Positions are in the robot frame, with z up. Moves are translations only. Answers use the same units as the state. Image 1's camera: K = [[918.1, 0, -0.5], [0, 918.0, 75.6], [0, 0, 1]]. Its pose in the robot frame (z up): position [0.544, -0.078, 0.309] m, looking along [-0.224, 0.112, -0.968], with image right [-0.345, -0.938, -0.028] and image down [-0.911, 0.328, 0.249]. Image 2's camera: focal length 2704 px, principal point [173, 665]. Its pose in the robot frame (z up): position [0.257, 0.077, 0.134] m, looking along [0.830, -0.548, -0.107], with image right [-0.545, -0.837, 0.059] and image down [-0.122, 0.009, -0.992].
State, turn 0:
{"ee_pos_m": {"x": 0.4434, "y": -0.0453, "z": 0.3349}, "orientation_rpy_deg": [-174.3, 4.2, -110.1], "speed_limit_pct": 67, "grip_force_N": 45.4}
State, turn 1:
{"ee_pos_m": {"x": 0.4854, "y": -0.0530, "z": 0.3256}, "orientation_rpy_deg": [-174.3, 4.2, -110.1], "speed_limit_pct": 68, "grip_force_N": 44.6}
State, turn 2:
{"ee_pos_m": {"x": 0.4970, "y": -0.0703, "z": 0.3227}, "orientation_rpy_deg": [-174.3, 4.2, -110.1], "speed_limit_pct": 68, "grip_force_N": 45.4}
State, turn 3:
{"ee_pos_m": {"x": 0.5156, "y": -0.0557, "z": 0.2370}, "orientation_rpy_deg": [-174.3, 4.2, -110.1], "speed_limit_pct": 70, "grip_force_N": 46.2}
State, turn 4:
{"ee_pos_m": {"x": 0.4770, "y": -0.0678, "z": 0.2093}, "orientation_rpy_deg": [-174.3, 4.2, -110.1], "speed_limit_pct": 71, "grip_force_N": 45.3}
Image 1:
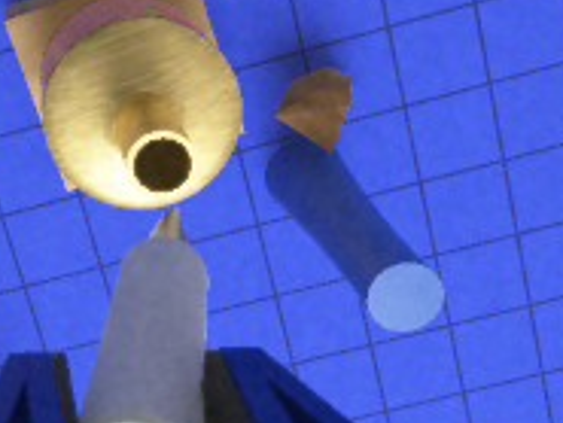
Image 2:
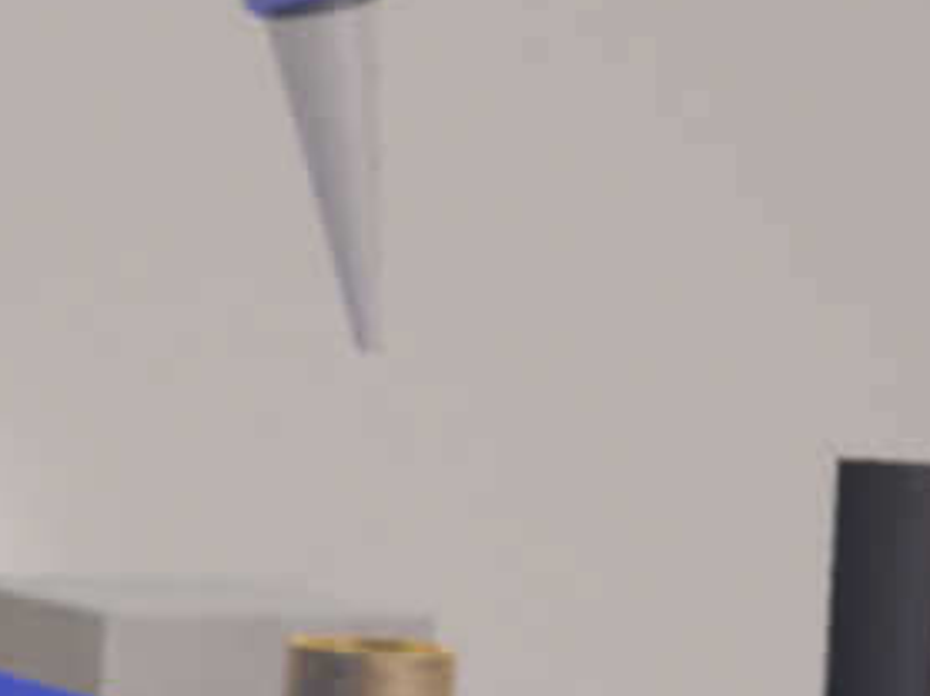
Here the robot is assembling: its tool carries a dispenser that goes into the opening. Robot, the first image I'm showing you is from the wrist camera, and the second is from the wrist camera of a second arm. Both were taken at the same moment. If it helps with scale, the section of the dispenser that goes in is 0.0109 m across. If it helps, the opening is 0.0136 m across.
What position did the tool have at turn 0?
{"x": 0.4434, "y": -0.0453, "z": 0.3349}
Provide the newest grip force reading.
45.3 N
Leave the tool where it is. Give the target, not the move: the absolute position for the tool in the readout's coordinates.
{"x": 0.4770, "y": -0.0678, "z": 0.2093}
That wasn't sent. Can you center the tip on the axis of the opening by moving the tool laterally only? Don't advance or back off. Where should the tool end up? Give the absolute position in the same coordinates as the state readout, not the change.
{"x": 0.4757, "y": -0.0694, "z": 0.2093}
